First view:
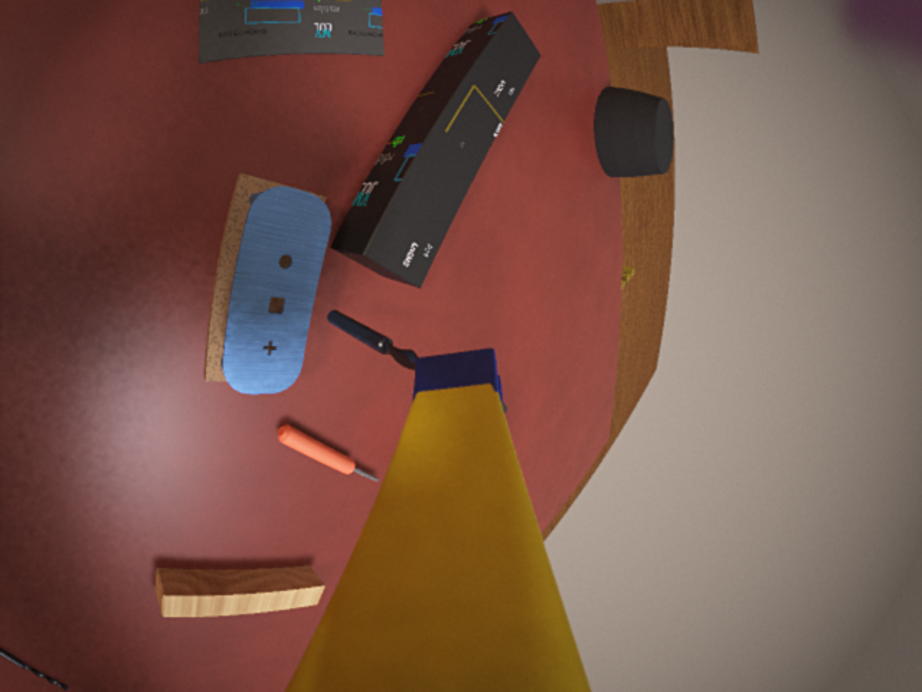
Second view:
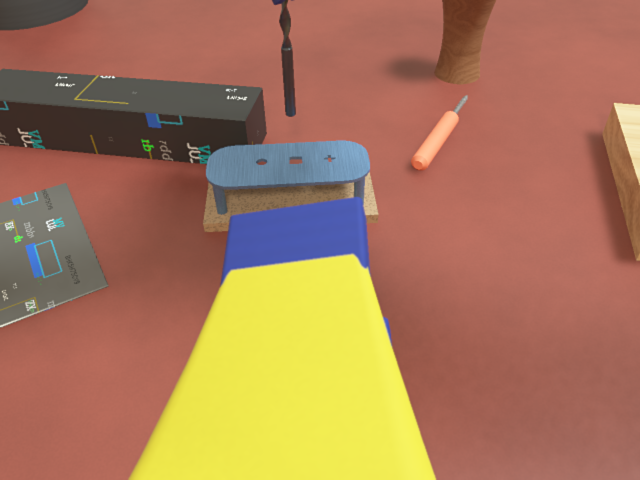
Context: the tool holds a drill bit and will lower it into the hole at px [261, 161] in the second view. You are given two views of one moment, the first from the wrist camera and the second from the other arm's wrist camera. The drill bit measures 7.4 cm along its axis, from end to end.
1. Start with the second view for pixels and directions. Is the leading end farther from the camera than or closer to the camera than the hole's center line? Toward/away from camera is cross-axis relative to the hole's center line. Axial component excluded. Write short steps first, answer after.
The second view: leading end at [290, 114], hole at [261, 161]
The first view: leading end at [332, 316], hole at [285, 261]
Let g be the gap along the axis, d the offset away from the second view's camera, and s the offset to the right in the second view
s ≈ 15.3 mm
In the second view it looks 20.5 mm out along the axis: 0.82 g + 0.57 d - 0.02 s = 20.5
In the first view it looks 22.2 mm out along the axis: 0.35 g + 0.91 d + 0.2 s = 22.2
Solving: g = 14.7 mm, d = 15.4 mm
So: Farther

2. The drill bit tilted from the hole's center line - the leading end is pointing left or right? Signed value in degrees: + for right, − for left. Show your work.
Leading end at [290, 114]
30 mm back along its center line: [287, 53]
If it were straight, that would be at [287, 53]
The difference has a component of 0.0 px right
At about 2.31 px/mm, that's 0.0 / 2.31 = 0.0 mm
Its back end leans asin(0.0 / 30) = 0° that way
So: 0
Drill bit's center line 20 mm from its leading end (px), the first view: [362, 333]
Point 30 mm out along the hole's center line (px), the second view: [255, 104]
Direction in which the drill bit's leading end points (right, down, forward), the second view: [0.02, 0.73, 0.68]
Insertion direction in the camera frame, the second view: [0.02, 0.73, 0.68]
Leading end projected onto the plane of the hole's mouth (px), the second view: [292, 141]
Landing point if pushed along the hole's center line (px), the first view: [315, 306]

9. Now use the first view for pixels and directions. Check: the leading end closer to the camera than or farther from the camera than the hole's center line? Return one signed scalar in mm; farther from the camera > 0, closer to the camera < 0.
19.3

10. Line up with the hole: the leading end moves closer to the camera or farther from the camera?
Closer

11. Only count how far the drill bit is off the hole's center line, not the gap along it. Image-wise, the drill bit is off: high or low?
Low

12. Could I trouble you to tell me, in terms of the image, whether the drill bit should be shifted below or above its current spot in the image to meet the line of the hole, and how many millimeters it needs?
Above, 9.8 mm
